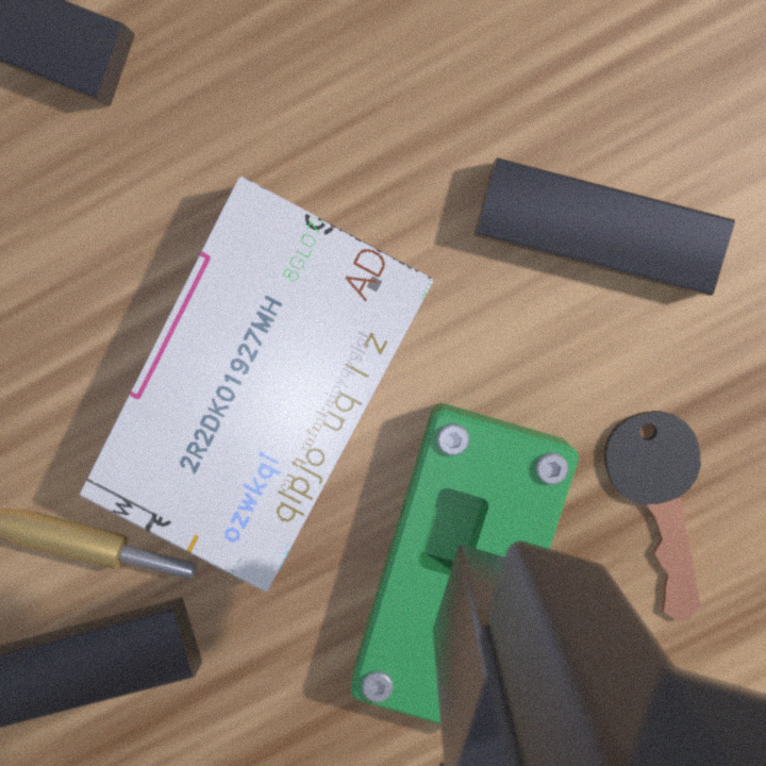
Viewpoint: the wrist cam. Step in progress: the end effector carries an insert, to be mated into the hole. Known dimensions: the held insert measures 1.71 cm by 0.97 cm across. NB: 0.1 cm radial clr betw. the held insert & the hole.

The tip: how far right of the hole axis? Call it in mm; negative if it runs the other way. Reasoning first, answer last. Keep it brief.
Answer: Tip at (471, 596), hole at (453, 533)
Gap along the axis ≈ 42.8 mm
Pushed straight in, it lands at (457, 530)
Its miss has a component of 4.1 px right
Scale that way ≈ 4.5 px/mm
Offset = 4.1 / 4.5 = 0.9 mm
So: +0.9
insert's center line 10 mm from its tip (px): (475, 617)
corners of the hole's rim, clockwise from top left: (440, 485), (490, 500), (465, 580), (416, 565)
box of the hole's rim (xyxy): [416, 485, 490, 580]
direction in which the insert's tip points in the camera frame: [0.02, -0.11, 0.99]
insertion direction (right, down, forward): [0.02, -0.11, 0.99]
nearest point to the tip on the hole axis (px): (466, 599)
